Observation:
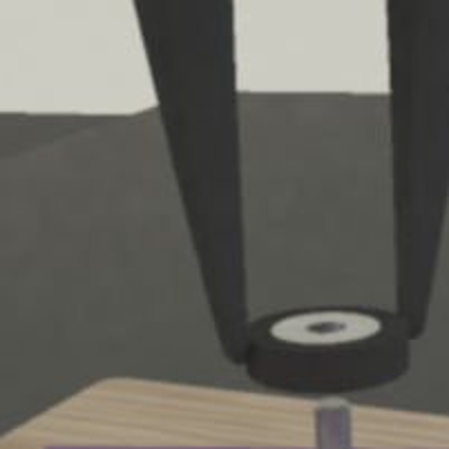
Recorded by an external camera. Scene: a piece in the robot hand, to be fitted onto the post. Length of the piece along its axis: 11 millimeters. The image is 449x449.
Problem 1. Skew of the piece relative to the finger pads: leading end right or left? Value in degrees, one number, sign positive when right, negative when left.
0

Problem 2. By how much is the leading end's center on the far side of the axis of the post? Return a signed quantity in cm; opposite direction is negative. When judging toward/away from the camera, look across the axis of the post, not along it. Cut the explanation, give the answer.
-0.11

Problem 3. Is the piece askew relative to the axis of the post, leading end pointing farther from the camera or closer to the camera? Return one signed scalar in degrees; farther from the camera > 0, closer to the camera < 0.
0
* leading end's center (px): [327, 369]
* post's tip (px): [332, 402]
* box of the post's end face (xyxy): [317, 397, 347, 407]
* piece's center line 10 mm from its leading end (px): [325, 332]
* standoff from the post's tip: 0.95 cm
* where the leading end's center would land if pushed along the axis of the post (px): [328, 404]
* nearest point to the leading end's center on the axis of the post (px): [330, 367]
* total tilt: 0 degrees
